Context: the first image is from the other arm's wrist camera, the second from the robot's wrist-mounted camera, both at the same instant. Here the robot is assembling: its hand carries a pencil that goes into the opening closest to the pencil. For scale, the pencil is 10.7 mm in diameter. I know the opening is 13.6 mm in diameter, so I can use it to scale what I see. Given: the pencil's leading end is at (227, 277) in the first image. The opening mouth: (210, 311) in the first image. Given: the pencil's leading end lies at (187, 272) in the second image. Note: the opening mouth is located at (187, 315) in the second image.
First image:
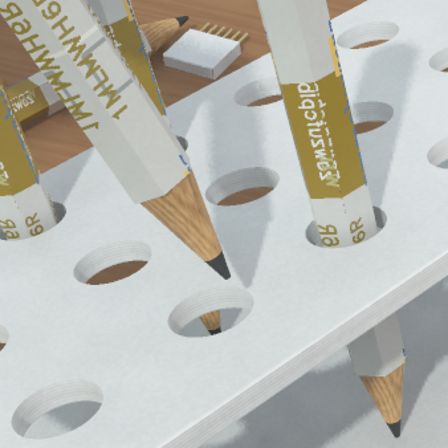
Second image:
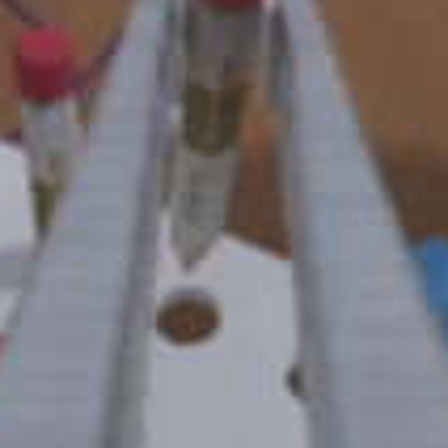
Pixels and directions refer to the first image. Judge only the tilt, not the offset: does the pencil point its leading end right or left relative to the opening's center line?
right

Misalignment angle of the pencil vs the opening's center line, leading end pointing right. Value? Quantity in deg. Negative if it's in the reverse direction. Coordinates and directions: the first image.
+15

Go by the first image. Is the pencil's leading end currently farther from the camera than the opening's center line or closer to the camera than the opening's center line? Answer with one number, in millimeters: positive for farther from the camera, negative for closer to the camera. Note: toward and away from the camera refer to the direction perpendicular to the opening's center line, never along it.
-3

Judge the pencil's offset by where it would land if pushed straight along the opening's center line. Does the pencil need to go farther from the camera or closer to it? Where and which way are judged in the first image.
Farther from the camera, by 3 mm.
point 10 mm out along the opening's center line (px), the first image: (191, 255)
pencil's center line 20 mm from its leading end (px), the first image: (152, 166)
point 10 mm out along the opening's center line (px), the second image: (186, 280)
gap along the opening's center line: 6 mm
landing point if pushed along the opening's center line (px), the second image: (187, 293)
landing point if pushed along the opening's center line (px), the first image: (239, 312)
